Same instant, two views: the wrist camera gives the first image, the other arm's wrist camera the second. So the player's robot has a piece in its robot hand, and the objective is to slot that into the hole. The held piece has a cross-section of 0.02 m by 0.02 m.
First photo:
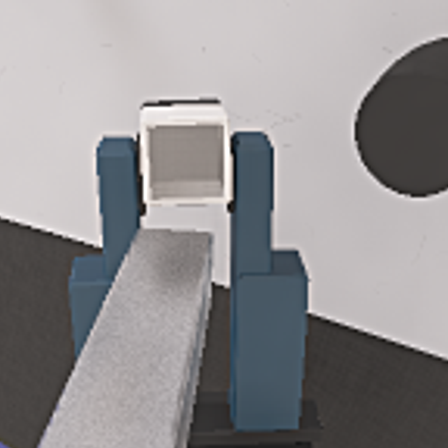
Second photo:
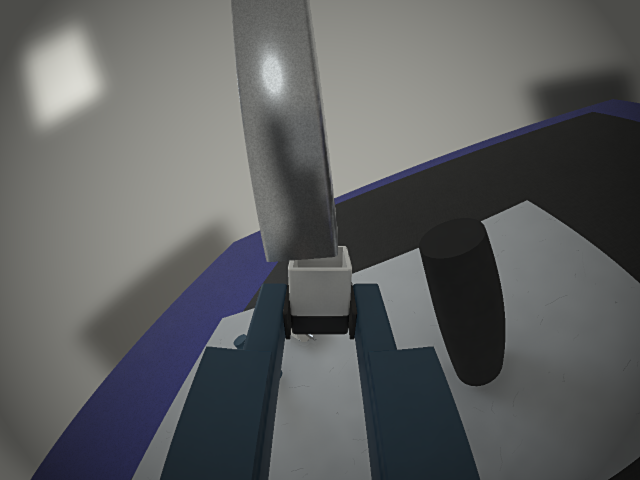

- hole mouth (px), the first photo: [186, 162]
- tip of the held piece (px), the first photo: [174, 266]
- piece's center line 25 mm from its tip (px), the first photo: [163, 303]
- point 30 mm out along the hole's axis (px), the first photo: [191, 191]
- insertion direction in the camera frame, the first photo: [0.10, -0.42, 0.90]
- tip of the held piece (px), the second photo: [305, 245]
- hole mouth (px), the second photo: [319, 256]
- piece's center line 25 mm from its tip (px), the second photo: [293, 162]
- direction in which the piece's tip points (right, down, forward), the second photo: [0.12, 0.93, 0.34]
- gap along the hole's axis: 14.4 mm
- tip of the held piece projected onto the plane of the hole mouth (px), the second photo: [306, 286]
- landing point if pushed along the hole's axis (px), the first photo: [173, 248]

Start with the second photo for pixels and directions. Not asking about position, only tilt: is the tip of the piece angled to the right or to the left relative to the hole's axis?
right

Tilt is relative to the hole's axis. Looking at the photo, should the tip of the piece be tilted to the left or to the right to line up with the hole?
To the left.

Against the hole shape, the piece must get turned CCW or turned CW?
CCW

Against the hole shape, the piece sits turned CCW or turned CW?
CW

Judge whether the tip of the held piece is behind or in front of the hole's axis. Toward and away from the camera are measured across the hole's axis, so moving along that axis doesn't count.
in front

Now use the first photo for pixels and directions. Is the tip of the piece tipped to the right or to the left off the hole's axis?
right

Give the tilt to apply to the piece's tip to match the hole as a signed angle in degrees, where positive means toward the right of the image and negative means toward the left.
-6.7°

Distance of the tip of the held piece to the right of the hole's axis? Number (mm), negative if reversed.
-5.9
